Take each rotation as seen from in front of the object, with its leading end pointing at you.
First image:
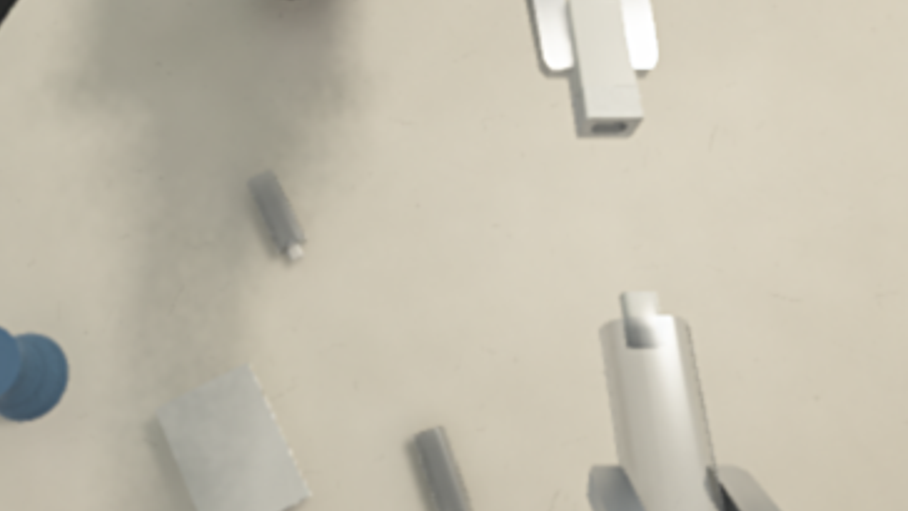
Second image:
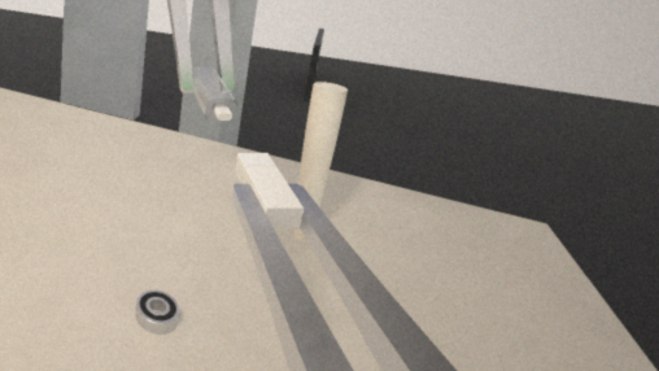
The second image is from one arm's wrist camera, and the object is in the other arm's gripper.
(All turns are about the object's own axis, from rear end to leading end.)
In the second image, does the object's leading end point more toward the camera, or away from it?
Toward
